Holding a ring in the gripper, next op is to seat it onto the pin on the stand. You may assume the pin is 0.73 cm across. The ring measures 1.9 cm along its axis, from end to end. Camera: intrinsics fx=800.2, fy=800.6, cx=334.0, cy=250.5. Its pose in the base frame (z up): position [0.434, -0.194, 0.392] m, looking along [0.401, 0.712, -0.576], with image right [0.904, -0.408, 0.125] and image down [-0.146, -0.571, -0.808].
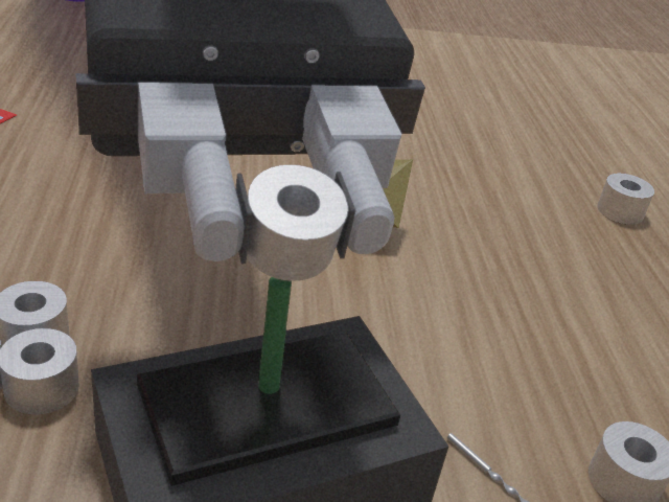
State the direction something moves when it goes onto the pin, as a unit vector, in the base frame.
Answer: [0.00, 0.00, -1.00]
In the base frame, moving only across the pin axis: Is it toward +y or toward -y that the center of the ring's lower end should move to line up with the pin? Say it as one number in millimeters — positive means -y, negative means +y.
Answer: -4
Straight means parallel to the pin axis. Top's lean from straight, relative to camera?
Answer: 14° toward the camera.
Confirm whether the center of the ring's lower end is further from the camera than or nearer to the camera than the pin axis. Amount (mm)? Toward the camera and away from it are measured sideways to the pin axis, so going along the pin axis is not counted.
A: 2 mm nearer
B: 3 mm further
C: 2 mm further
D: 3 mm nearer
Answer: D
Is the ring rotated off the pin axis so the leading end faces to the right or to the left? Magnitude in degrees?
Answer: left, 5 deg
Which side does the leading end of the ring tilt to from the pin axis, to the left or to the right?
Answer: left
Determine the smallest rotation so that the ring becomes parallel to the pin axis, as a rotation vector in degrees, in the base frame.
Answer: [-15, 1, 0]
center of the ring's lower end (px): (287, 243)
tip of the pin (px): (280, 281)
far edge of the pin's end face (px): (281, 274)
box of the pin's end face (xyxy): [268, 274, 291, 288]
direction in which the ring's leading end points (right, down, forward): [-0.21, 0.63, 0.74]
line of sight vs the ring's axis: 41 deg
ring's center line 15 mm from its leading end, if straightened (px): (292, 201)
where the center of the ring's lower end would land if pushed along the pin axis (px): (282, 288)
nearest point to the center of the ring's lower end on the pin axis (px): (285, 237)
